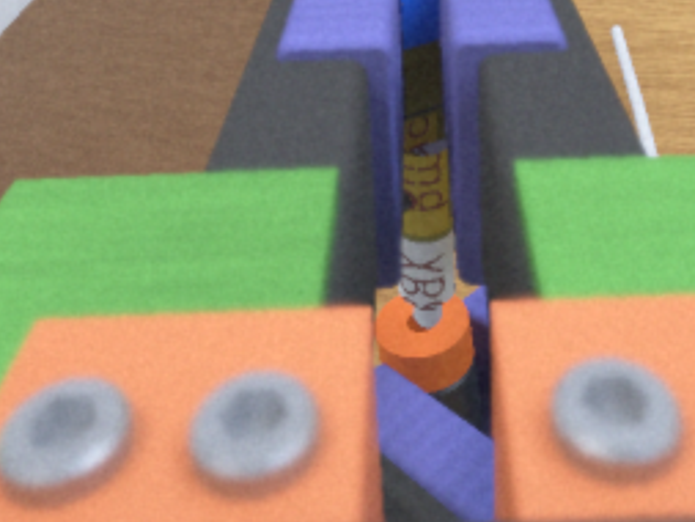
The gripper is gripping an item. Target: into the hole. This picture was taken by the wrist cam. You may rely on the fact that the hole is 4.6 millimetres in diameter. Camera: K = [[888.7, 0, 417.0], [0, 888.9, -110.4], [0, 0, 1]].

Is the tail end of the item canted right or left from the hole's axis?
Right
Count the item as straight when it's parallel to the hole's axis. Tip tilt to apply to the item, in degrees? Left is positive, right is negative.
-5°
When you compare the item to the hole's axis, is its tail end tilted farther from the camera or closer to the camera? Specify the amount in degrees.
Closer, 1 degree
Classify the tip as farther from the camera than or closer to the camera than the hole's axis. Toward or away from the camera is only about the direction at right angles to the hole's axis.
Closer
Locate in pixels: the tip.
[428, 319]
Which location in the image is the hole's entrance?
[421, 321]
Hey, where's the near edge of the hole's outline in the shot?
[423, 332]
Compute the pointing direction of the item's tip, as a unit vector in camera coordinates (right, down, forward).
[0.04, 0.97, 0.26]
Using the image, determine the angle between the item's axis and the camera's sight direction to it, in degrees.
49 degrees
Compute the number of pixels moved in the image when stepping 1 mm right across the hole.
6.6
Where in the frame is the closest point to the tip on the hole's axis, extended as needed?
[413, 266]
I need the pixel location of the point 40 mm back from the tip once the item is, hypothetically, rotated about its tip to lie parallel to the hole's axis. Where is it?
[387, 52]
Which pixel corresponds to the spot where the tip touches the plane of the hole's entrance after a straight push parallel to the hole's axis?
[437, 379]
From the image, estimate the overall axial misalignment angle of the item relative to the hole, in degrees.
6 degrees
